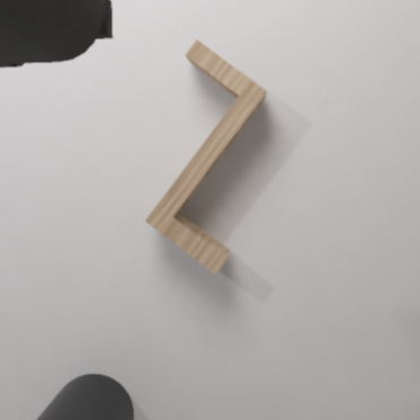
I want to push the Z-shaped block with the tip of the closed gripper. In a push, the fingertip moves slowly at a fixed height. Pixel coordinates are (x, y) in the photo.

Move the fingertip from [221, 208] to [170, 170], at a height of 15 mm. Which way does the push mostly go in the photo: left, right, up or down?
left

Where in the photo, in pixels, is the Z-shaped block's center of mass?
[208, 156]

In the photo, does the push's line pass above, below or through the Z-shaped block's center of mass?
Below it

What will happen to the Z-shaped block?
It slides, and turns clockwise by about 25° (seen from above).
